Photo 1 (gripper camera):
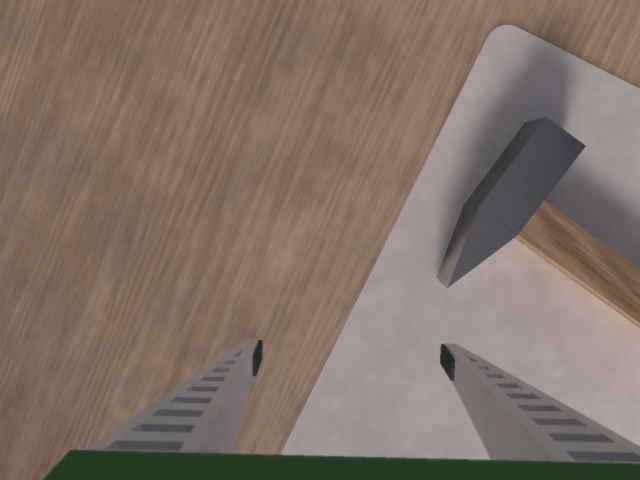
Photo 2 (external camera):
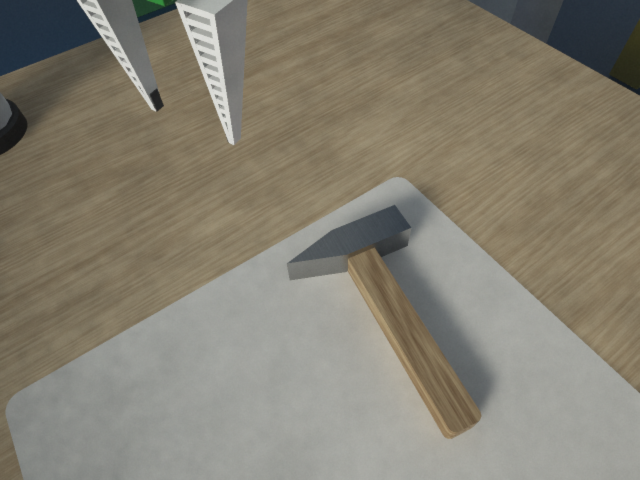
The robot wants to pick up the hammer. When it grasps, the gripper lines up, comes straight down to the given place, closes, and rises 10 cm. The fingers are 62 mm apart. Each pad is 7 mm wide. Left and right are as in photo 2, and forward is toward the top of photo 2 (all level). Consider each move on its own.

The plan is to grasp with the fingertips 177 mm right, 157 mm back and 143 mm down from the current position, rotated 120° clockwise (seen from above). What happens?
It swings in the fingers, since they grip too far from its center of mass.

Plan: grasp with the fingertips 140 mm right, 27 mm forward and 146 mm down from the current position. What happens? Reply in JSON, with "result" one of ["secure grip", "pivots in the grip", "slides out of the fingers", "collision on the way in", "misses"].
{"result": "slides out of the fingers"}

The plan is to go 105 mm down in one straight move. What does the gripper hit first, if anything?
Nothing
